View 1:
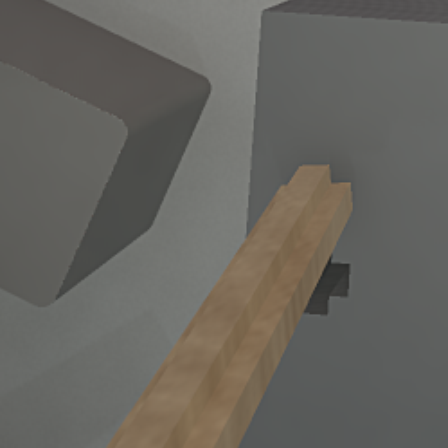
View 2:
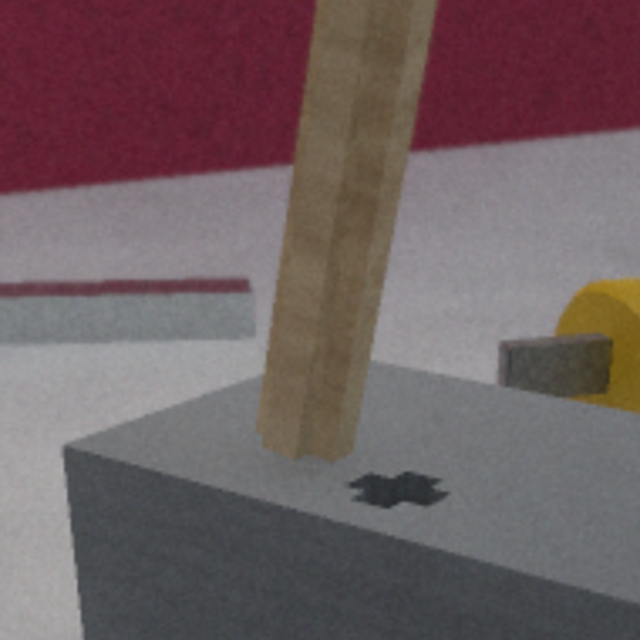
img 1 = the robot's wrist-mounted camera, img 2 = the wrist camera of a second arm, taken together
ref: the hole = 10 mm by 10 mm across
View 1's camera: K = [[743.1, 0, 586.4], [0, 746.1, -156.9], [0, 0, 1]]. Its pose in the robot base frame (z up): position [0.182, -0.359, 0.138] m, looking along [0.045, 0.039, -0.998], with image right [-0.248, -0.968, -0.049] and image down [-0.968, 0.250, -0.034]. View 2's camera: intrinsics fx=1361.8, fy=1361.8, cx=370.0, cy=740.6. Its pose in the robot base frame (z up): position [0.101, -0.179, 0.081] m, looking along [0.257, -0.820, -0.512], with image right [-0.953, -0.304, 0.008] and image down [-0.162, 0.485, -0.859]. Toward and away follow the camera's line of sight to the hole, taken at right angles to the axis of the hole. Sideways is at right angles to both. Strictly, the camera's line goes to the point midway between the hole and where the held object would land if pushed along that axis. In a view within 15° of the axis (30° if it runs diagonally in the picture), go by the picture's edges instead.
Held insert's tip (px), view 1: (317, 197)
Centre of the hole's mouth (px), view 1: (314, 277)
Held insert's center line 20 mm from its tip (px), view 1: (255, 305)
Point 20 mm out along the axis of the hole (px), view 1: (241, 373)
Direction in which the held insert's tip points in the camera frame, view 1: [-0.01, -0.13, 0.99]
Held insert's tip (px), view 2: (303, 442)
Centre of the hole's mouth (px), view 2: (397, 489)
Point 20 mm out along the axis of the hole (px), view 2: (401, 281)
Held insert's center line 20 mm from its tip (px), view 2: (336, 245)
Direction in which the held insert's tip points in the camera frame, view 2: [-0.18, 0.82, 0.54]
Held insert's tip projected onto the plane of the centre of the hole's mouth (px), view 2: (304, 463)
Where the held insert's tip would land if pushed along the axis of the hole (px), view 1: (323, 190)
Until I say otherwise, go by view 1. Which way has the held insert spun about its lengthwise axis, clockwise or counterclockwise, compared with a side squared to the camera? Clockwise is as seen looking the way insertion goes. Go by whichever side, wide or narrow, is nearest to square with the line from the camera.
Counterclockwise
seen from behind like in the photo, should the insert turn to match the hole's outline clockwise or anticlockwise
clockwise
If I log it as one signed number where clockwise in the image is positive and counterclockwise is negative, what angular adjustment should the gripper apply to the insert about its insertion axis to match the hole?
5°
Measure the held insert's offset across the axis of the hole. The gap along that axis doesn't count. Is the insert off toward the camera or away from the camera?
toward the camera
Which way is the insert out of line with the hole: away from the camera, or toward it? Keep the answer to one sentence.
It is out of line toward the camera.
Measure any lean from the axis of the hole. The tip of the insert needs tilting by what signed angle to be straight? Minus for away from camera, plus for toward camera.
-5°
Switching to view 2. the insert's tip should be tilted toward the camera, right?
yes
